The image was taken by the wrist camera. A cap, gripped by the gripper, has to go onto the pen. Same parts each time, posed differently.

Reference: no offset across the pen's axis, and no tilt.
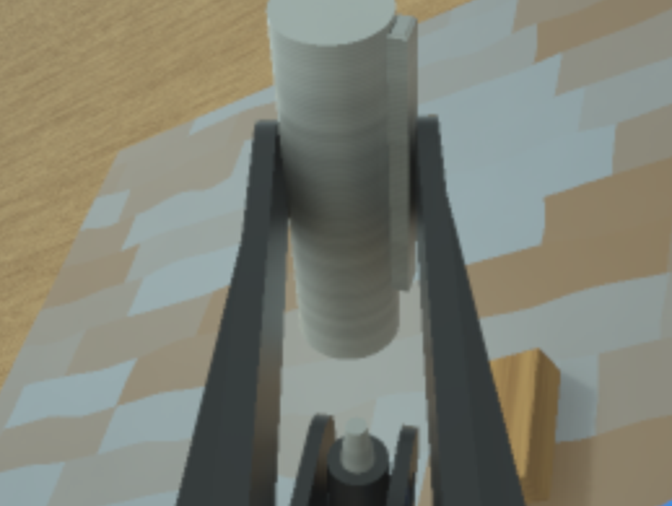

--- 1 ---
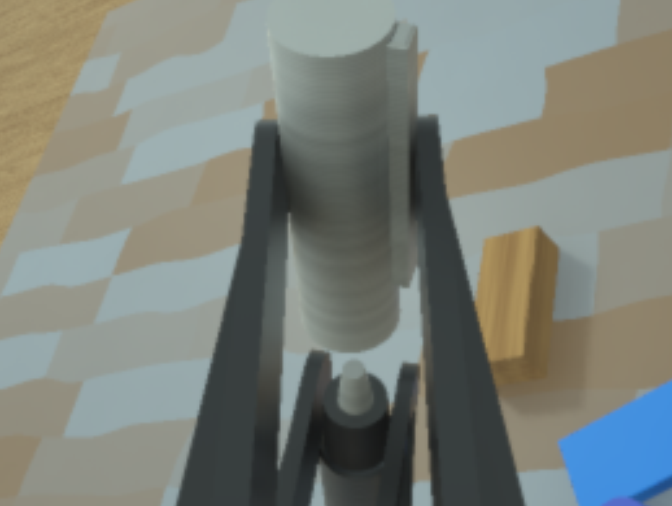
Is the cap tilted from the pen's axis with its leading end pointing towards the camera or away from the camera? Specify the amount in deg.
4° towards
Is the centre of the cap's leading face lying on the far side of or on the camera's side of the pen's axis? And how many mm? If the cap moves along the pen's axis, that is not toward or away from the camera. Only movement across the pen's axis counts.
2.5 mm to the far side
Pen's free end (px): (353, 369)

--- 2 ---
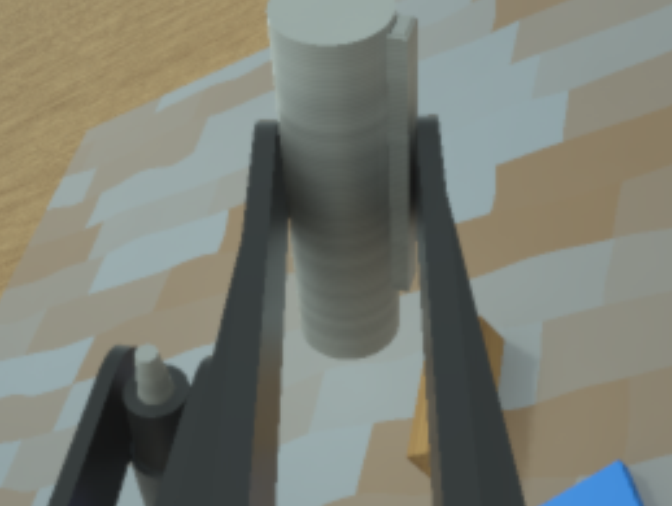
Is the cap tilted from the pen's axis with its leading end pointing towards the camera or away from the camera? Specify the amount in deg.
0°
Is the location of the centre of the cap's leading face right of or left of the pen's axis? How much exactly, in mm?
31.2 mm right
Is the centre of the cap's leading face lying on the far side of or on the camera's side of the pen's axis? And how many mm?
7.0 mm to the camera's side
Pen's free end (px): (146, 353)

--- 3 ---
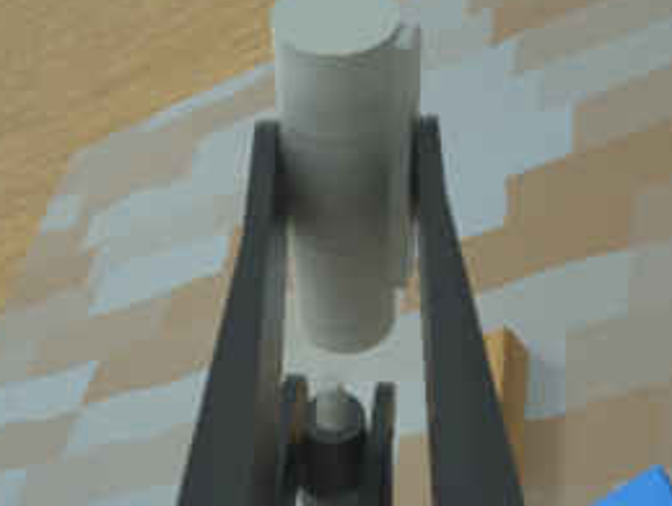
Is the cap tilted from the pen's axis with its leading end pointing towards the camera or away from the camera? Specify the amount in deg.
3° away
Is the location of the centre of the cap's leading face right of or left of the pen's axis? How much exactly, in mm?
3.2 mm right
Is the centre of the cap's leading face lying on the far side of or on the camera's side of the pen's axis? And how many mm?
0.3 mm to the camera's side
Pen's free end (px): (330, 381)

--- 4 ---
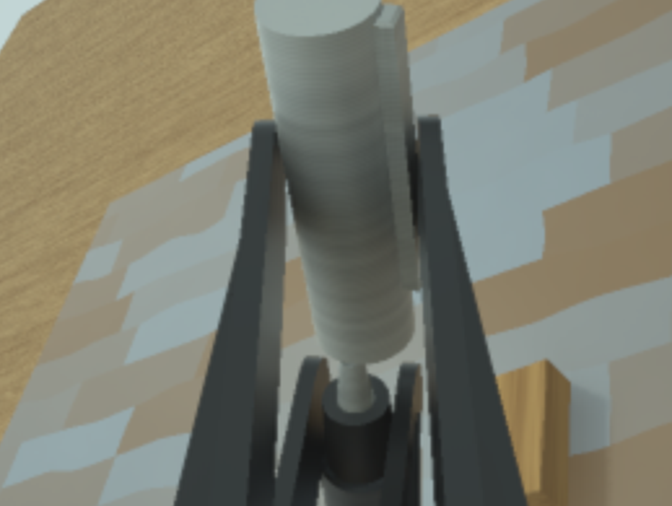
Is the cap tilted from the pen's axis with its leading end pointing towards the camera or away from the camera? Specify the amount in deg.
0°
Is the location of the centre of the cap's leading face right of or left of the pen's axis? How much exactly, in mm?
2.5 mm right
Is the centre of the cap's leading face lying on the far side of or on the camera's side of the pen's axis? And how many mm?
0.9 mm to the far side
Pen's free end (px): (351, 357)
